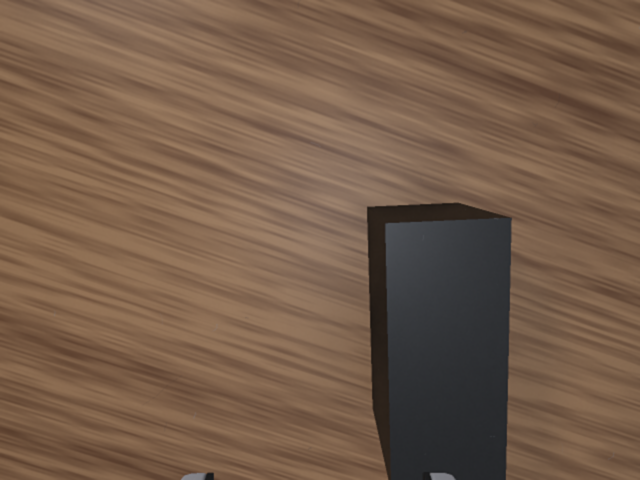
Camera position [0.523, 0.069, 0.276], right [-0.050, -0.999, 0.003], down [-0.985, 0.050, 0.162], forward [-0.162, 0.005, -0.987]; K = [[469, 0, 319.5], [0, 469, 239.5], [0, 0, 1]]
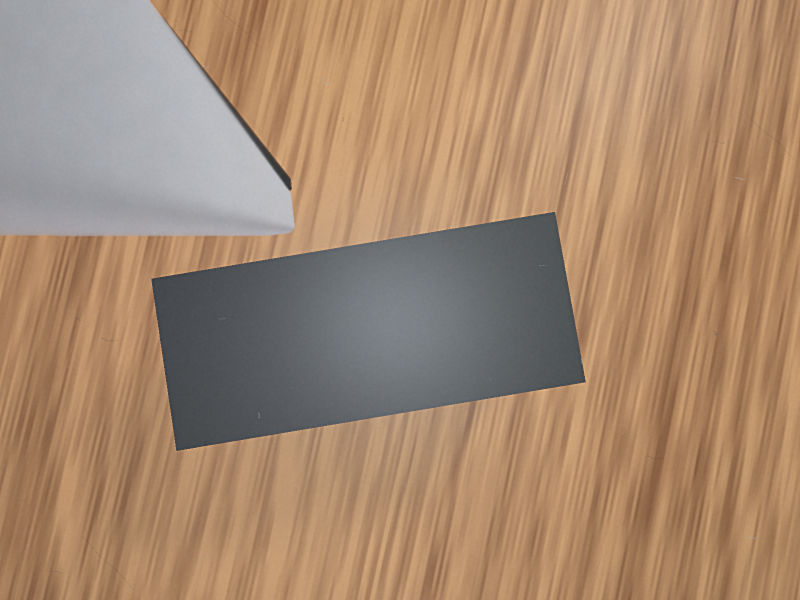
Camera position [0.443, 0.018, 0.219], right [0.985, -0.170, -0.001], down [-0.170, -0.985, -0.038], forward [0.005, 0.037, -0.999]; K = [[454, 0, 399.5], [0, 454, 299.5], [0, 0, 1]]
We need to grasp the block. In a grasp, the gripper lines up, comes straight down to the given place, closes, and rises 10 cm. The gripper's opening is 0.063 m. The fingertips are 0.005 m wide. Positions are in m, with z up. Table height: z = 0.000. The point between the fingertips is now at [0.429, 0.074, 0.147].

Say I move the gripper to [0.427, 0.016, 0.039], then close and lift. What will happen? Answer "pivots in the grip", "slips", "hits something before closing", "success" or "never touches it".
success

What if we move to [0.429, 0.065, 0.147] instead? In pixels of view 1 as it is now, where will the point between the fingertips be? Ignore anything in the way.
[347, 478]
